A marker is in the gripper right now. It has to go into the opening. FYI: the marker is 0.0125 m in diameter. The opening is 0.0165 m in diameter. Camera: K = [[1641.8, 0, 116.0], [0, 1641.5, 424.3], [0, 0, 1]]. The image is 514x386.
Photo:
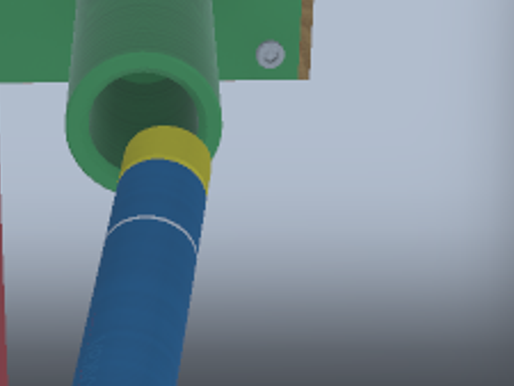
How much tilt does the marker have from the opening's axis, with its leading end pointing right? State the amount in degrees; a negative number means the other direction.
7

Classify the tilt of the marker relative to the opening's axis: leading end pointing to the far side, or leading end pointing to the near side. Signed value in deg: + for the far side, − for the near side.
-10

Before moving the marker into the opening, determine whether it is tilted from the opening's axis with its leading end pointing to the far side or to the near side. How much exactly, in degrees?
near side, 10°

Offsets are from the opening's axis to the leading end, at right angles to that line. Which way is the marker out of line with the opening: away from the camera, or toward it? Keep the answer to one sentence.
It is out of line toward the camera.

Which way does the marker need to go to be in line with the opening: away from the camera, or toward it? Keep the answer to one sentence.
It needs to go away from the camera.

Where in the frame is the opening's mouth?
[143, 127]

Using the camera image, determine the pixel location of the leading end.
[168, 158]

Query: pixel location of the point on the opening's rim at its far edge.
[144, 177]

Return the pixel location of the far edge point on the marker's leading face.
[169, 188]

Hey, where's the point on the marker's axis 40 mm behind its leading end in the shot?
[131, 348]

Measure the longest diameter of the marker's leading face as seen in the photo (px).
74 px

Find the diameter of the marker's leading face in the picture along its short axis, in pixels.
60 px

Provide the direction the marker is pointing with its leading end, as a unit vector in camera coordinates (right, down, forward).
[0.14, -0.70, 0.70]

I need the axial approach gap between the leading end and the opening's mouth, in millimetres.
14.0 mm

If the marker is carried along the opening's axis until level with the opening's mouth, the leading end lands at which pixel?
[167, 117]
